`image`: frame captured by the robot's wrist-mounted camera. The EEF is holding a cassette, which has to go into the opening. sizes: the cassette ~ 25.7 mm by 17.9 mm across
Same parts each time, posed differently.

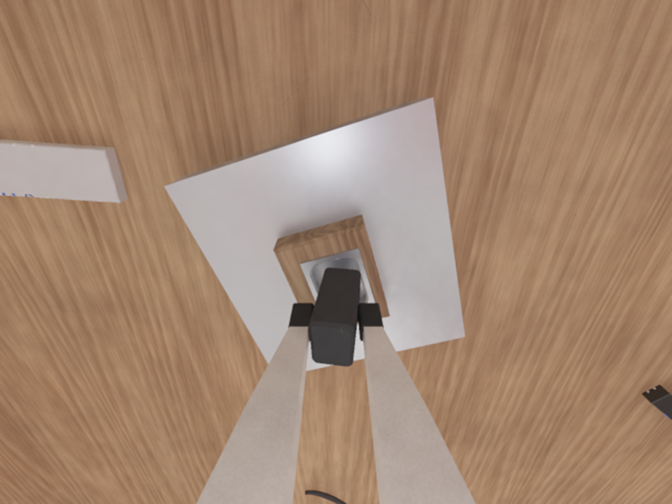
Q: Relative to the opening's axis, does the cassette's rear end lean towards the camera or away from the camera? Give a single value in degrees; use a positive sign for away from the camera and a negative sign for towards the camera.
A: +5
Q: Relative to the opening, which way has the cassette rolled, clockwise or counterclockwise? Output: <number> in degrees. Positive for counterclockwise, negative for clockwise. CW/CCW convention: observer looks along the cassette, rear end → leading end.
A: -17
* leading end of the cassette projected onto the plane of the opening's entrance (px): (342, 282)
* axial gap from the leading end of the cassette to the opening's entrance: 3.8 mm

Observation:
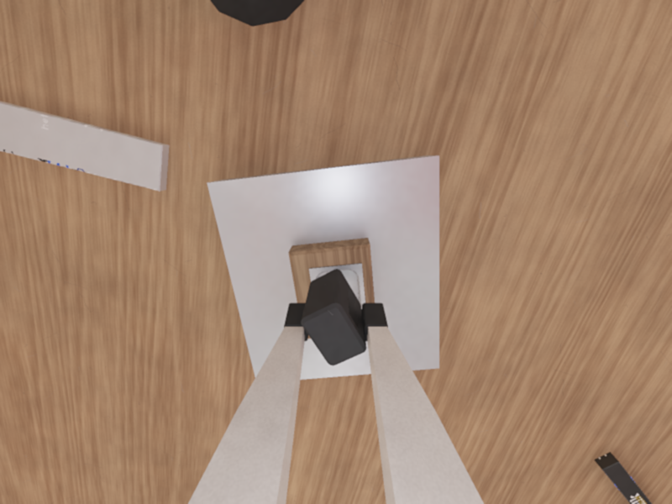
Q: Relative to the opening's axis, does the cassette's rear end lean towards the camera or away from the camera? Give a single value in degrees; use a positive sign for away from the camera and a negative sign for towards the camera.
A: 0
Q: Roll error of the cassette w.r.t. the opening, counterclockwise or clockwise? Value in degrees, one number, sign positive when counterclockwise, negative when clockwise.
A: +23
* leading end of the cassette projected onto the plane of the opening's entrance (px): (336, 278)
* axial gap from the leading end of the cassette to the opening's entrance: 20.2 mm

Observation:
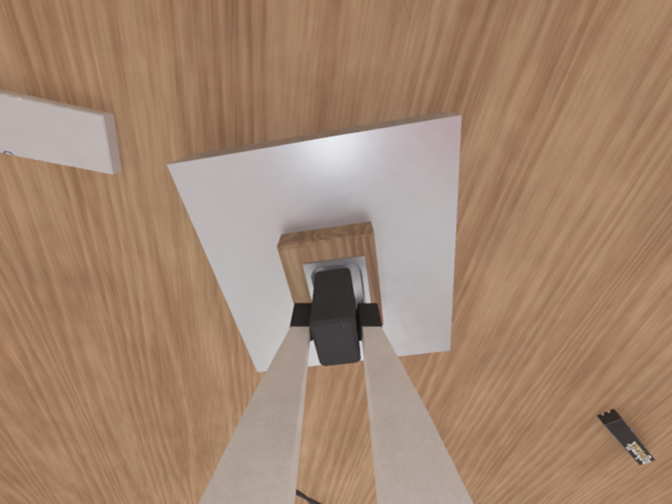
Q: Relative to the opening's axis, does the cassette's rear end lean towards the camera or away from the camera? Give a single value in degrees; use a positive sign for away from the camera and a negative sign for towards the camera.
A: 0
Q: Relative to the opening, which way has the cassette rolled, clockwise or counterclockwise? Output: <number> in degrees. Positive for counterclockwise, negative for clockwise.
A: 0
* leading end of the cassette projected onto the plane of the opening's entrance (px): (335, 288)
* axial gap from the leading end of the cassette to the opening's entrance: 0.2 mm

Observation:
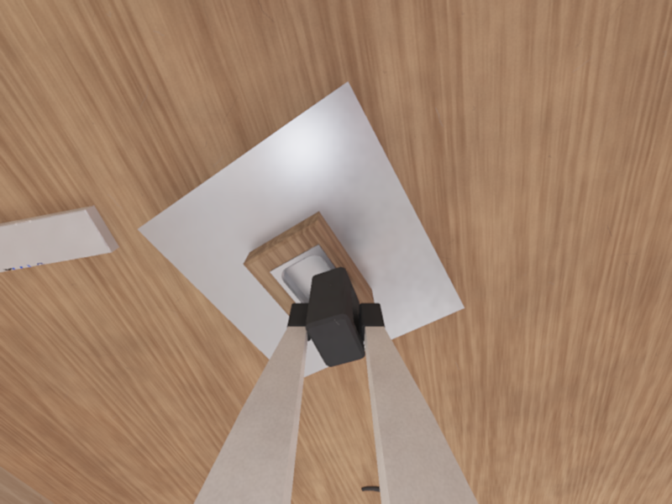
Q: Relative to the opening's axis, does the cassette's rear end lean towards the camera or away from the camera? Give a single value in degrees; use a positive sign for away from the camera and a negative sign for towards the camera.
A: 0
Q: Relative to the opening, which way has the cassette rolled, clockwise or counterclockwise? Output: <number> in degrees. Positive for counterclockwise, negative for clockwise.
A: -11
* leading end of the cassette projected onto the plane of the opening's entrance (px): (336, 281)
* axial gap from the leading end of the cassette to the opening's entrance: 7.0 mm

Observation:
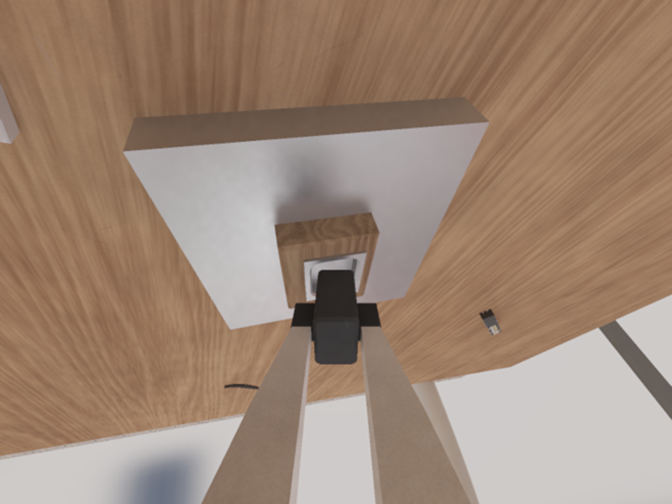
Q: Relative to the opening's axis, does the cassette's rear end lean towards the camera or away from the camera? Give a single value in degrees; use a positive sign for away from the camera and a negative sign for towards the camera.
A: -27
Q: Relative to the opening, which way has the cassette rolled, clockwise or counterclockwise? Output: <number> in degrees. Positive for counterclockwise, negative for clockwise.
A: 0
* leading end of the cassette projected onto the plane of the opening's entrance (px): (333, 279)
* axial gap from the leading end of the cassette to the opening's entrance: 6.4 mm

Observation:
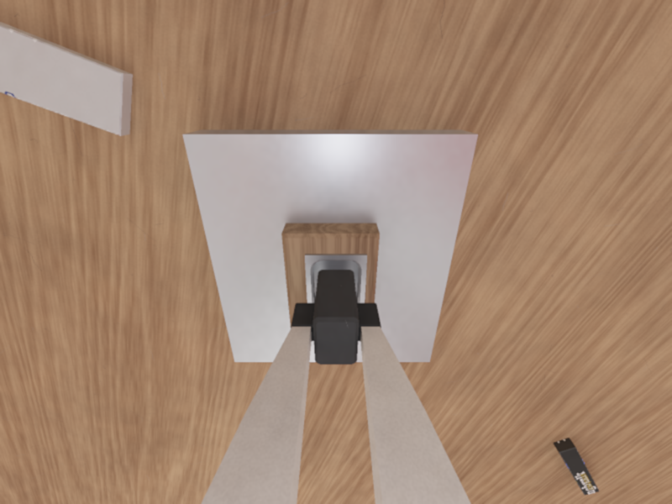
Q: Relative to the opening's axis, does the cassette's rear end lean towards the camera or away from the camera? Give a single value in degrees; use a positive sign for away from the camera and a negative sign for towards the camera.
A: 0
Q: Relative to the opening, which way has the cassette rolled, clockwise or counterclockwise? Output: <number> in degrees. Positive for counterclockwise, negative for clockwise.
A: 0
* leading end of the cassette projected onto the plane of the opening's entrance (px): (335, 287)
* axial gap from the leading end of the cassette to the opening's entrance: 1.6 mm
